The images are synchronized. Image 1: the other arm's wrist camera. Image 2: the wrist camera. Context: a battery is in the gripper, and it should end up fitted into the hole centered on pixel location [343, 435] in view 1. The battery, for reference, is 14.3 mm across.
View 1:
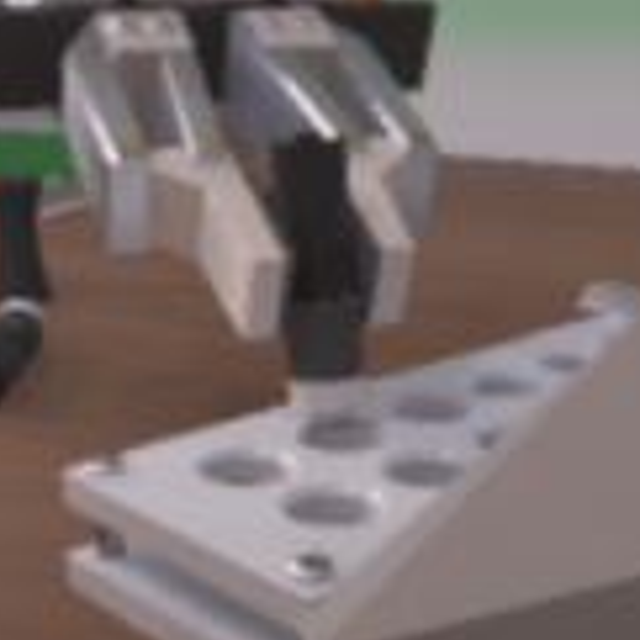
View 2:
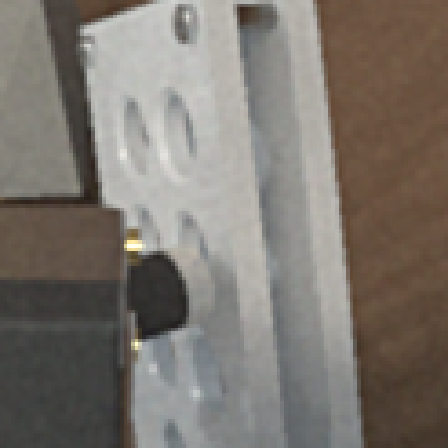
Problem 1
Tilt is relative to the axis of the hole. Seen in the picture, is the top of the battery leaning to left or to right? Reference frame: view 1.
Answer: left
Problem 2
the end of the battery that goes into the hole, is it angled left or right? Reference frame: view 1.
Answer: right
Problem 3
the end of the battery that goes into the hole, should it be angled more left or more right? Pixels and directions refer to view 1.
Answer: left
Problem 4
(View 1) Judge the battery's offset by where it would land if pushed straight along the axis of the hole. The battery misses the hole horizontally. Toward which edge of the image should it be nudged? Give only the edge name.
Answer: right
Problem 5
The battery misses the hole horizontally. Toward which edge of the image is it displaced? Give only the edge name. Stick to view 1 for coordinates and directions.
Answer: left
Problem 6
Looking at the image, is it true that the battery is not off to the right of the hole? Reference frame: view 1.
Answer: Yes
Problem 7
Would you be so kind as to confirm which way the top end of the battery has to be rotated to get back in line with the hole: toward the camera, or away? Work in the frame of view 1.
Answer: Toward
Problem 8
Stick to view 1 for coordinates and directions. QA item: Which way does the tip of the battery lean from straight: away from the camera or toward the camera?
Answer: The tip leans 9° toward the camera.
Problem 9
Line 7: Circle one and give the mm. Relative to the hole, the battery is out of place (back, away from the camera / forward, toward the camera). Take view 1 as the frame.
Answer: Back, away from the camera, 7.5 mm
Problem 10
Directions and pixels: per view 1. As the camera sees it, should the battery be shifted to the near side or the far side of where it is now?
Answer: the near side
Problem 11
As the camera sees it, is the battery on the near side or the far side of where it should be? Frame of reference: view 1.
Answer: the far side
